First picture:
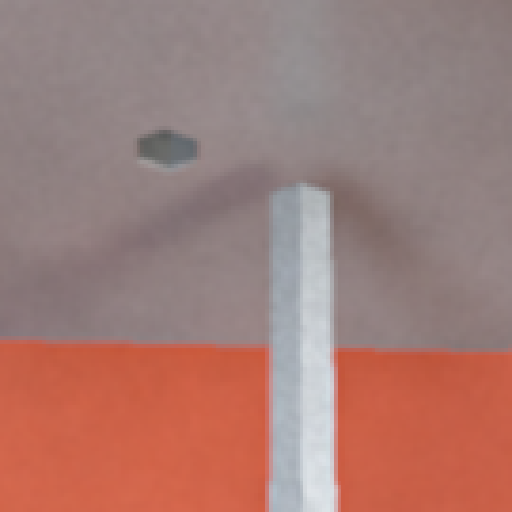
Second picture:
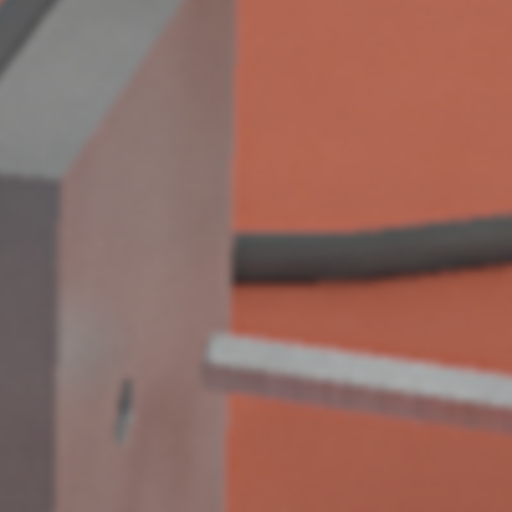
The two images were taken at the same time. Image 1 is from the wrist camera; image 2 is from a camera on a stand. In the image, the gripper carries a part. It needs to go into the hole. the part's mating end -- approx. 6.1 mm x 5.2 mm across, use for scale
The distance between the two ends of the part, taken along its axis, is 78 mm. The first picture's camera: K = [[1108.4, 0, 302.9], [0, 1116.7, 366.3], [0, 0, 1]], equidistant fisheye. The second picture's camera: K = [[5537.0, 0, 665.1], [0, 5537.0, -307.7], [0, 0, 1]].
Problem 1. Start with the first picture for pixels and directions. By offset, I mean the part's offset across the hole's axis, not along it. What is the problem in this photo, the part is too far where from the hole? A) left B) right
B
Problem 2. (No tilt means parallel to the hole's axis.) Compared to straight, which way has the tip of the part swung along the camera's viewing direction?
Toward the camera
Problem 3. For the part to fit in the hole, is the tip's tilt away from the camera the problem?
No
